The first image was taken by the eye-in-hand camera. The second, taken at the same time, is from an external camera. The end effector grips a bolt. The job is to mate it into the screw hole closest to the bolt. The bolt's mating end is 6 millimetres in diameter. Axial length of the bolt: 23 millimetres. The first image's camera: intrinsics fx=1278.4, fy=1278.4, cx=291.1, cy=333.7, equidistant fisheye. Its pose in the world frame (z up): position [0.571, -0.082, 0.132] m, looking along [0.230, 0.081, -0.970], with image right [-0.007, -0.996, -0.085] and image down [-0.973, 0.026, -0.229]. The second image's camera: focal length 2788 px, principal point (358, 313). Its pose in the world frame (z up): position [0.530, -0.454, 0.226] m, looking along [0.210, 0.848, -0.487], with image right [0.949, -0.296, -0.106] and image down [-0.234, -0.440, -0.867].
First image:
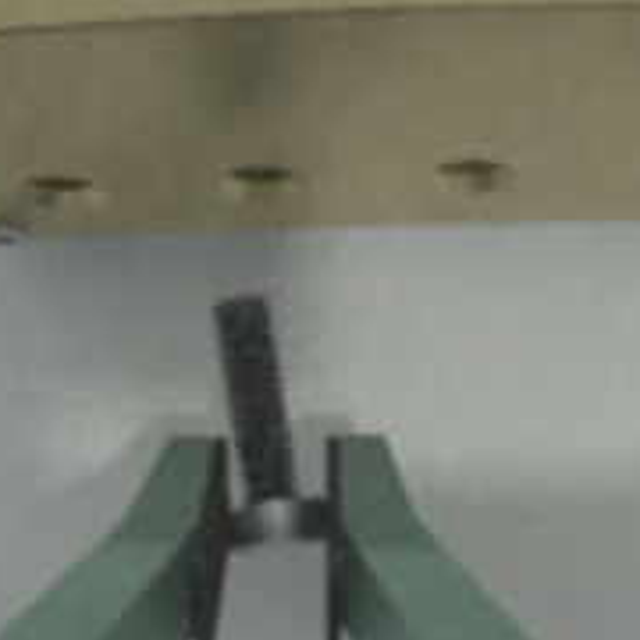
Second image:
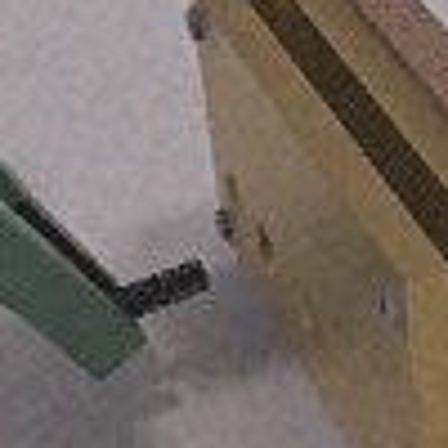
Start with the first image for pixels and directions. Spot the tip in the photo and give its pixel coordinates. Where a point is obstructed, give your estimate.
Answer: (240, 300)
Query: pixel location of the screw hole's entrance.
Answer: (261, 184)
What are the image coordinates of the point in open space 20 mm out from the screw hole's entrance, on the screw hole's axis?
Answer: (261, 395)
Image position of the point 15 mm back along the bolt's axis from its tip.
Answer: (265, 458)
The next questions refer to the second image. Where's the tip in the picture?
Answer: (202, 274)
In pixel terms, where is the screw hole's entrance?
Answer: (265, 247)
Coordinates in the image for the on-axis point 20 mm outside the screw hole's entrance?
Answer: (144, 276)
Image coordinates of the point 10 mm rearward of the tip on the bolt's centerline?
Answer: (145, 296)
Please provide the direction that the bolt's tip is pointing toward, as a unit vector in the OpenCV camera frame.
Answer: [0.88, -0.36, 0.30]
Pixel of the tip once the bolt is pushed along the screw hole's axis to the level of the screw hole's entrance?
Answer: (264, 259)
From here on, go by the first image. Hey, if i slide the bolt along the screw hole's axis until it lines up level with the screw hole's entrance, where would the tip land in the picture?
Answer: (240, 196)
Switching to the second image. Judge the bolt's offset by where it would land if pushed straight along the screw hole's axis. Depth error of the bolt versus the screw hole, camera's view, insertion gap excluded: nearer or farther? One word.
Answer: farther
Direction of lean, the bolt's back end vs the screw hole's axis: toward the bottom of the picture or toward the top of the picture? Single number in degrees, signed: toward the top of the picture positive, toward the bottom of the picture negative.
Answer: -8
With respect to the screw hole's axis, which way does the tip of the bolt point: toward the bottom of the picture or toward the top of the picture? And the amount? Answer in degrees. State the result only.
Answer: 8° up
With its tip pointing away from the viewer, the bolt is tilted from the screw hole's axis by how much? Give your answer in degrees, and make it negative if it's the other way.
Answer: 6
